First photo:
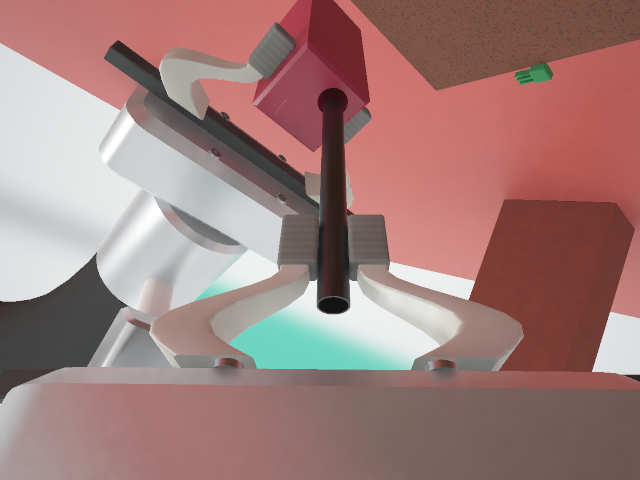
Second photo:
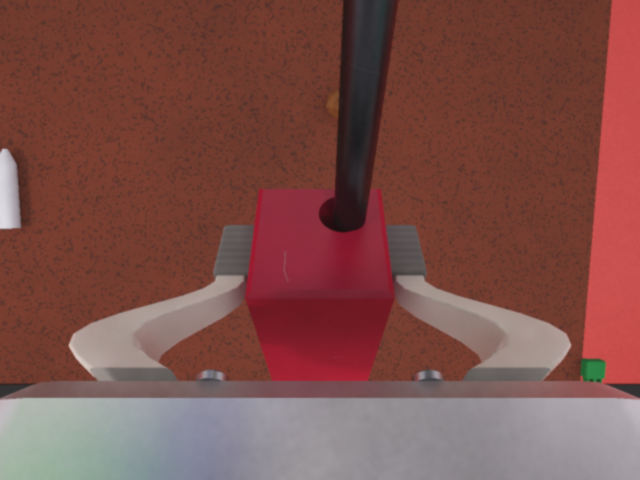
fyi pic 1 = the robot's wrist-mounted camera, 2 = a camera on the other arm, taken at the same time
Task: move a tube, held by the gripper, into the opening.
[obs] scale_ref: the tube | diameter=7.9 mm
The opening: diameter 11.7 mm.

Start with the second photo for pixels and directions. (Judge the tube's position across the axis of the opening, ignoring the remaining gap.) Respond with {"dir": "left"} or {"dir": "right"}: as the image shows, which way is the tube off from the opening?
{"dir": "right"}
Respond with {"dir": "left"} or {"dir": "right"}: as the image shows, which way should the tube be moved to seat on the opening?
{"dir": "left"}
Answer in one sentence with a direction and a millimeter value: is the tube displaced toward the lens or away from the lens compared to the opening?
It is displaced 1.4 mm toward the lens.
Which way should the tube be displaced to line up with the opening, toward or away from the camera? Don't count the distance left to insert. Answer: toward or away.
away
